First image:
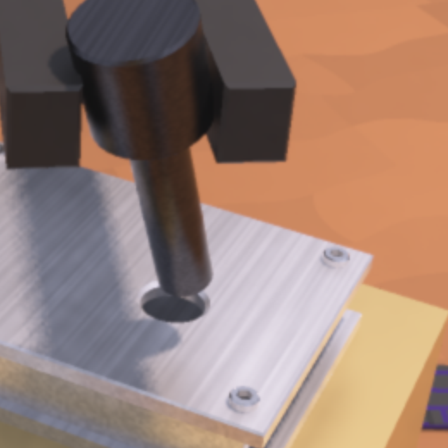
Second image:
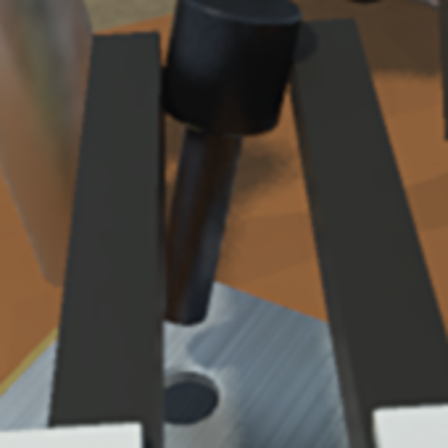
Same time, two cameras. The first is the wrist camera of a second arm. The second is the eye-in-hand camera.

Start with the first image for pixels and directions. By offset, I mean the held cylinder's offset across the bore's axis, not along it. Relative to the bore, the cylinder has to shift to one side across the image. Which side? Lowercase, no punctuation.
left
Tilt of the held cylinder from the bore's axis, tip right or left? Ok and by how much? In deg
Right, 12°
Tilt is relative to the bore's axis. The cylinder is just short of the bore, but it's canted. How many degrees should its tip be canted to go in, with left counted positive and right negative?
+12°
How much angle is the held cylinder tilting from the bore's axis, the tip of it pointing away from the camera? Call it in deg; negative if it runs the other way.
15
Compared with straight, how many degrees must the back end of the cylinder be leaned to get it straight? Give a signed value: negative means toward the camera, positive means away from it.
+15°
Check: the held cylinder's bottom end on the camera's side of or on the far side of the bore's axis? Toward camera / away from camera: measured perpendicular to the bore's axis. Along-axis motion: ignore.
Camera's side
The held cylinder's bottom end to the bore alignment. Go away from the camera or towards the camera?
Away
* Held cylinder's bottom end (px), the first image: [185, 275]
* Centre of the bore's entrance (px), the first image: [173, 300]
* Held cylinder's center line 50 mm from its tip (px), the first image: [132, 24]
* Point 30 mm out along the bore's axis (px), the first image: [189, 143]
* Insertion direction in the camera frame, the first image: [-0.09, 0.84, 0.54]
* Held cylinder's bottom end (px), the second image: [179, 309]
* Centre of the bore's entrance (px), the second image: [184, 394]
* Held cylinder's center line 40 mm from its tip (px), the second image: [226, 70]
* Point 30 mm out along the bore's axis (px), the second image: [165, 243]
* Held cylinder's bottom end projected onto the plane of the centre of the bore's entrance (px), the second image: [185, 358]
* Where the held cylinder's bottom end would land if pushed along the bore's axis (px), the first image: [179, 327]
